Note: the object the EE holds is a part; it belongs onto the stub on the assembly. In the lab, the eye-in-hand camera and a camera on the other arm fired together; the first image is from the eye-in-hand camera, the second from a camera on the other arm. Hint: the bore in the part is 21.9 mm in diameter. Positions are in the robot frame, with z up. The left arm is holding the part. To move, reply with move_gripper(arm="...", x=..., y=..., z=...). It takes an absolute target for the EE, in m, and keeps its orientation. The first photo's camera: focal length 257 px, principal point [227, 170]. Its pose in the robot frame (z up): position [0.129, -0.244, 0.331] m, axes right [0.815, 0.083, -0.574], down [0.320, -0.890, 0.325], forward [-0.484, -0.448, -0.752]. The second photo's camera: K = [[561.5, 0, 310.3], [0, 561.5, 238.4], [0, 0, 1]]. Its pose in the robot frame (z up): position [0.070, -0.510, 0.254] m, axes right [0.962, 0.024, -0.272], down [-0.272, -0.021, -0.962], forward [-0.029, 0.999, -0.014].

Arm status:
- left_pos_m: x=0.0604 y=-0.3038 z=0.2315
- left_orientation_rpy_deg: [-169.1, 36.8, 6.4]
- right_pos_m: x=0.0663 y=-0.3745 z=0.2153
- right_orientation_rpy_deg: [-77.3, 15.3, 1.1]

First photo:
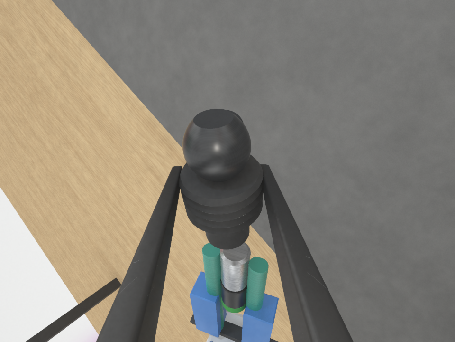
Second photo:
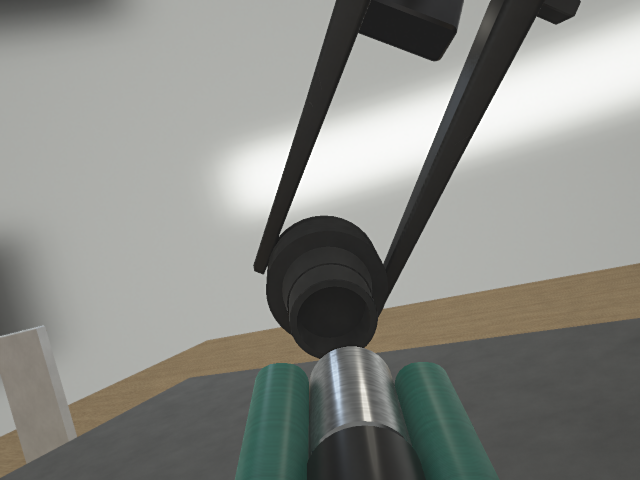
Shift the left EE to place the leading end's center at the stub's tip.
move_gripper(arm="left", x=0.0610, y=-0.3277, z=0.2197)
